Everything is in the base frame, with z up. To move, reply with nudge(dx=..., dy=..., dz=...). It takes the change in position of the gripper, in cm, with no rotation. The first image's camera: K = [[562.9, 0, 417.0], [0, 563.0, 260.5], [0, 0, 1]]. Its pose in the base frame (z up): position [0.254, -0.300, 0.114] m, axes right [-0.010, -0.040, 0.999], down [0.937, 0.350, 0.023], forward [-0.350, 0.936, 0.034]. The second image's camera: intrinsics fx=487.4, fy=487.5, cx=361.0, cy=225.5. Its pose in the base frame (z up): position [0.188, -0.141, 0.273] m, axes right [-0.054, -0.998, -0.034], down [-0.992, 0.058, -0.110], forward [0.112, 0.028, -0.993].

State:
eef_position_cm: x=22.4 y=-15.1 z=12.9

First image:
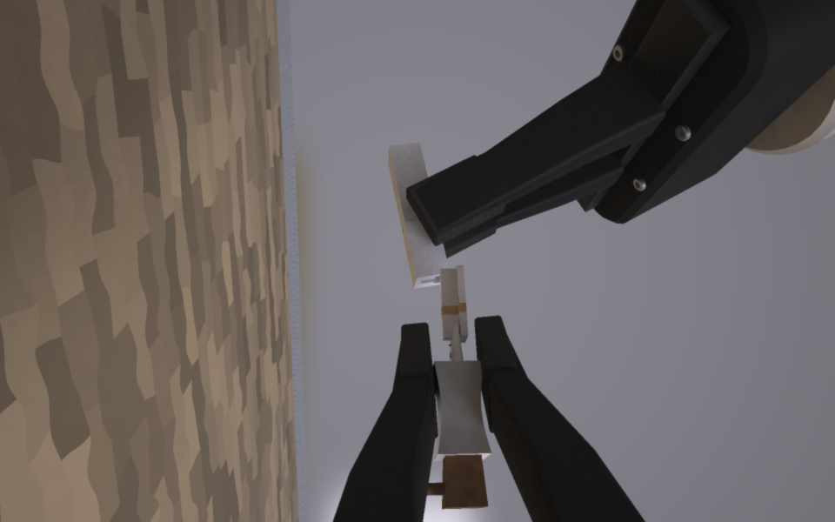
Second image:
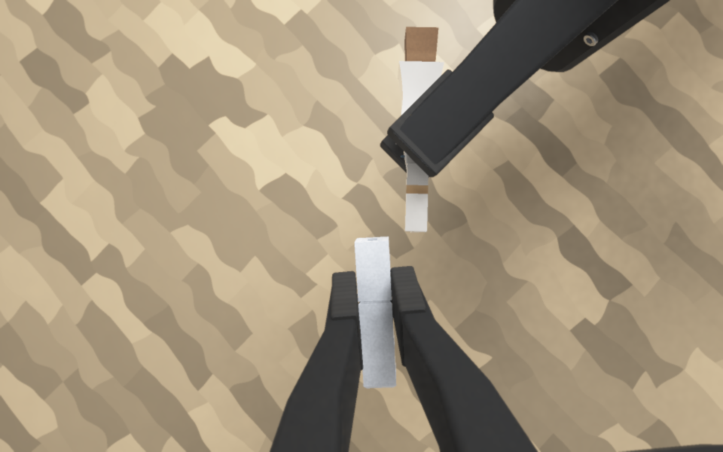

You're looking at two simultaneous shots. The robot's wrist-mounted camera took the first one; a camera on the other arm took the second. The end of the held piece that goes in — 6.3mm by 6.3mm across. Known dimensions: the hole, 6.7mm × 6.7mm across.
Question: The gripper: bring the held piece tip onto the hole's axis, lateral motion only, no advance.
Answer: nudge(dx=0.1, dy=1.3, dz=-0.4)

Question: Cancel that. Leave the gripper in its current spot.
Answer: nudge(dx=0.0, dy=0.0, dz=0.0)
